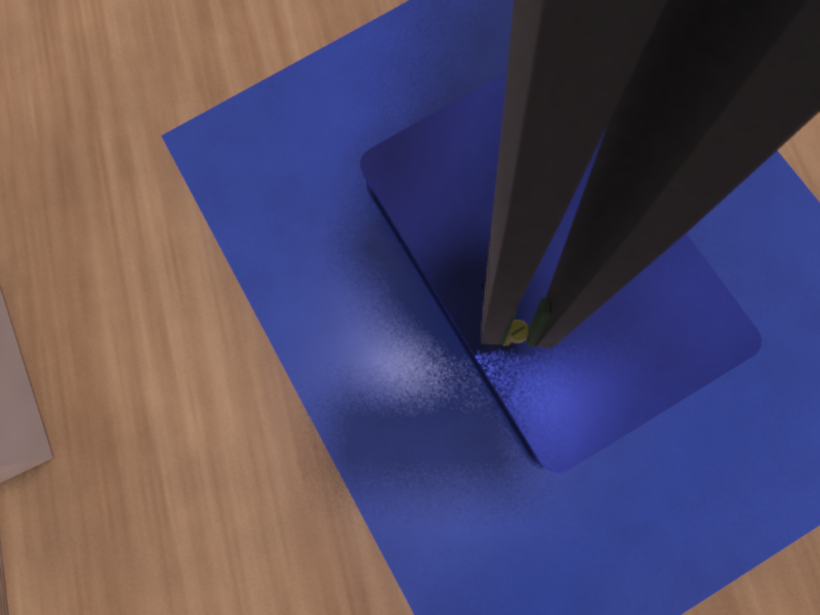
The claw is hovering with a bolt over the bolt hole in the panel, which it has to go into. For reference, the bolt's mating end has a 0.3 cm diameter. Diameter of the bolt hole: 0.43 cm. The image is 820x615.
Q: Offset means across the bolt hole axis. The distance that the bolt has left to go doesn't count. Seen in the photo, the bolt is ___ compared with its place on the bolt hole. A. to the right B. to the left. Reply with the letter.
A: A

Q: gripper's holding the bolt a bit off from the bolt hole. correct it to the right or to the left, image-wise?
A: to the left

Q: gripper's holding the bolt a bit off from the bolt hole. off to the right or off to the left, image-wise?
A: to the right

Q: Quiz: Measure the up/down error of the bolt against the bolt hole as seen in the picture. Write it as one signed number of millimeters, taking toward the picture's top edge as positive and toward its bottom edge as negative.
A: -17 mm
